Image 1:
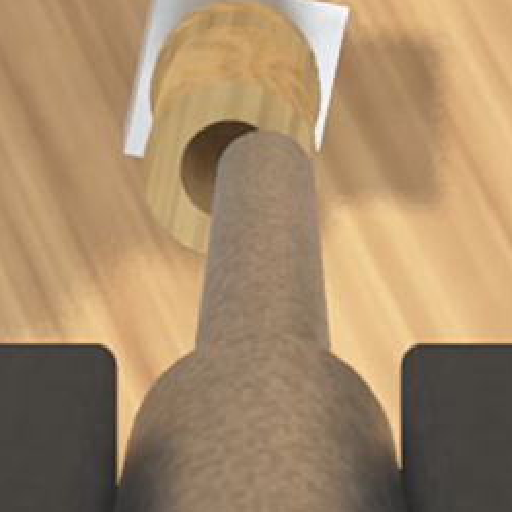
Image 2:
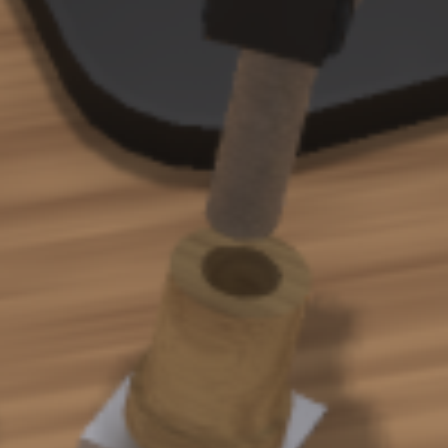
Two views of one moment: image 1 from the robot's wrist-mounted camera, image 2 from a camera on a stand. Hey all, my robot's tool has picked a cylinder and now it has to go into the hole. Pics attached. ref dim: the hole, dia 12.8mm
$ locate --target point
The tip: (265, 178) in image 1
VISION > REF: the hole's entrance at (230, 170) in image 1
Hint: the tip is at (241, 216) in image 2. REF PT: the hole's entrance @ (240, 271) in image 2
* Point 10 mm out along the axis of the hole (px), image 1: (227, 209)
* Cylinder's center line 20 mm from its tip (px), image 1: (263, 274)
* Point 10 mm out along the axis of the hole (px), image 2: (253, 220)
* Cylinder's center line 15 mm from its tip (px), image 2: (260, 139)
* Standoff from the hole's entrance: 7.0 mm
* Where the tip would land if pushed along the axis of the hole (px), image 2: (233, 251)
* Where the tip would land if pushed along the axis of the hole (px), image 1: (264, 152)
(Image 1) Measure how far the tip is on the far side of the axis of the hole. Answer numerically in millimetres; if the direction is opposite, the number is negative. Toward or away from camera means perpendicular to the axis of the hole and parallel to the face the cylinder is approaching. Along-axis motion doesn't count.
-2.3
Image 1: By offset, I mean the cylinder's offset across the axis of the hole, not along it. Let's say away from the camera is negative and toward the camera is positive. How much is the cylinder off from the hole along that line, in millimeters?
+2.3 mm
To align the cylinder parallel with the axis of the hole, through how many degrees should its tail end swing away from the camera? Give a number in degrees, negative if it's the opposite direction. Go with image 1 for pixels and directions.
0
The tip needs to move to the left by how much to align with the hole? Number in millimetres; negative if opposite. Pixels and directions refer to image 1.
4.3
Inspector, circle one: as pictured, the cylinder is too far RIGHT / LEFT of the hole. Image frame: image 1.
Right
